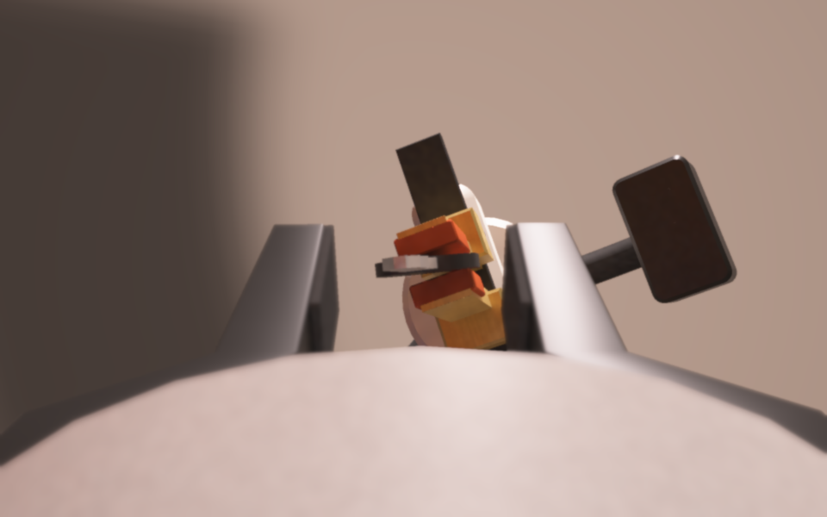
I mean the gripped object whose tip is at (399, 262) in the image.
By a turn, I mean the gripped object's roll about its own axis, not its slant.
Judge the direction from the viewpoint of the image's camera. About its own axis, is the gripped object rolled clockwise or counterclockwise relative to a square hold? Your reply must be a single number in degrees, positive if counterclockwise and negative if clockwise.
-14
